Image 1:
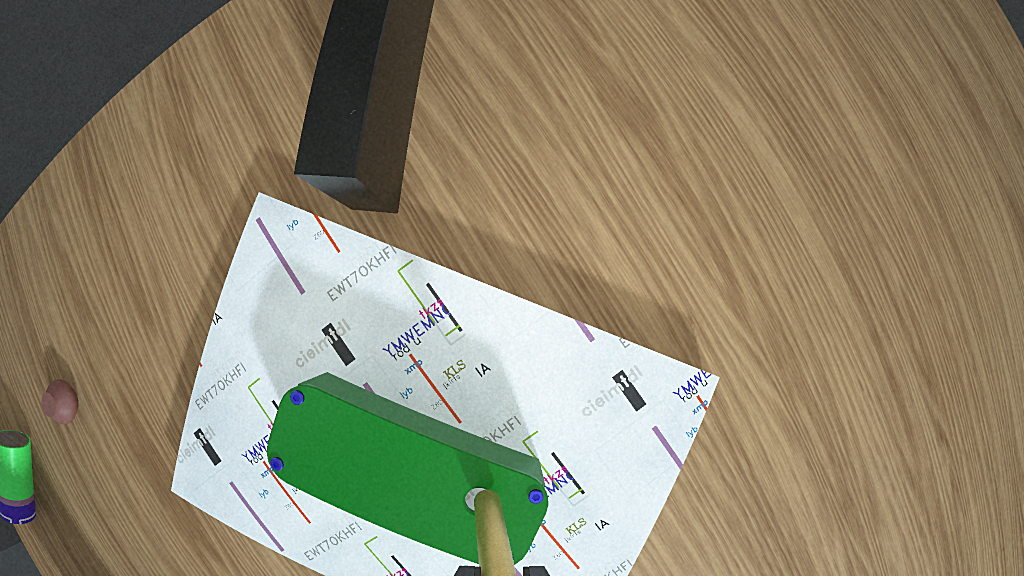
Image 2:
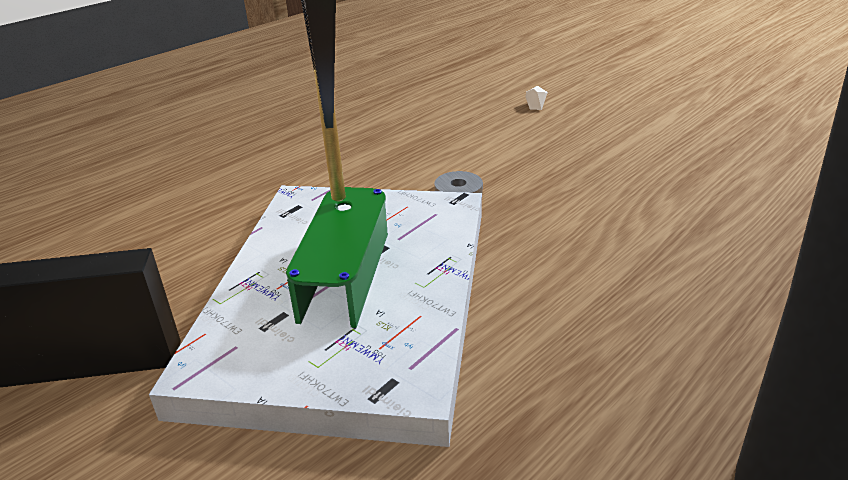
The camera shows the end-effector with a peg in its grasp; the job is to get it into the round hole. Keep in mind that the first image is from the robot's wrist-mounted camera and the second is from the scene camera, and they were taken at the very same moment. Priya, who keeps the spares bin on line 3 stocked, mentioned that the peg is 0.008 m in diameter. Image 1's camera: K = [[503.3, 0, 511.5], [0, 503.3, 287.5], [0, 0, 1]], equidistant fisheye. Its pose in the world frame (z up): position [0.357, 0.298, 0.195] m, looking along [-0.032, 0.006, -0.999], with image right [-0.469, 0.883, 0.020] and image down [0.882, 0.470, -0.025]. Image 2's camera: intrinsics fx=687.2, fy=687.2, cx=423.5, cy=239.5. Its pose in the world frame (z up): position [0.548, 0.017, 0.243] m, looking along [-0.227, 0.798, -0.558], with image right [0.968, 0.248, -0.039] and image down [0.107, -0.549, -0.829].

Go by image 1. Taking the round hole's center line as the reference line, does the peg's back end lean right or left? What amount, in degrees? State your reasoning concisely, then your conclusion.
Tip at (486, 500)
30 mm back along its center line: (493, 545)
If it were straight, that would be at (483, 545)
The difference has a component of 9.7 px right
At about 4.07 px/mm, that's 9.7 / 4.07 = 2.4 mm
Its back end leans asin(2.4 / 30) = 5° that way, so its tip points left
Answer: right, 5°

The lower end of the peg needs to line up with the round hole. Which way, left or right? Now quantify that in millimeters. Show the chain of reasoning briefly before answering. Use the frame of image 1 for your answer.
Tip at (486, 500), round hole at (479, 501)
Gap along the axis ≈ 3.1 mm
Pushed straight in, it lands at (487, 496)
Its miss has a component of 7.5 px right
Scale that way ≈ 3.25 px/mm
Offset = 7.5 / 3.25 = 2.3 mm
Answer: left, 2.3 mm

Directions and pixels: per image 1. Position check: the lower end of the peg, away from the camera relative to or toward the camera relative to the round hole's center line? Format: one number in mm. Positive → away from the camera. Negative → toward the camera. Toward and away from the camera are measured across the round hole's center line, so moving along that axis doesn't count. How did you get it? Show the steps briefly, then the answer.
Image 1: tip at (486, 500), round hole at (479, 501)
Image 2: tip at (338, 199), round hole at (343, 205)
Let g be the gap along the axis, d the offset away from image 1's camera, and s the offset to the right in image 1
s ≈ 2.3 mm
In image 1 it looks -0.7 mm out along the axis: 0.39 g + 0.92 d - 0.02 s = -0.7
In image 2 it looks 3.9 mm out along the axis: 0.86 g - 0.01 d + 0.51 s = 3.9
Solving: g = 3.1 mm, d = -2.0 mm
Answer: -2.0

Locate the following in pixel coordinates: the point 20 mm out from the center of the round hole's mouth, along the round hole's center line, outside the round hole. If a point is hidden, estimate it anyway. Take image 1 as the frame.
(476, 529)

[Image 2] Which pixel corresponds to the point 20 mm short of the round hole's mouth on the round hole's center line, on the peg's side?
(339, 173)

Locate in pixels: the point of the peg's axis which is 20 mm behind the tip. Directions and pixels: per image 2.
(334, 165)

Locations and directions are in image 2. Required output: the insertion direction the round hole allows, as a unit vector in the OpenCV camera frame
[0.04, 0.83, 0.56]

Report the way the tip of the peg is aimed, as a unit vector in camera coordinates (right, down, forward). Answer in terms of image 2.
[0.06, 0.87, 0.49]

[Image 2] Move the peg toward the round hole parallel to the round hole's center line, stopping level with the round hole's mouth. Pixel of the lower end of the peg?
(339, 203)
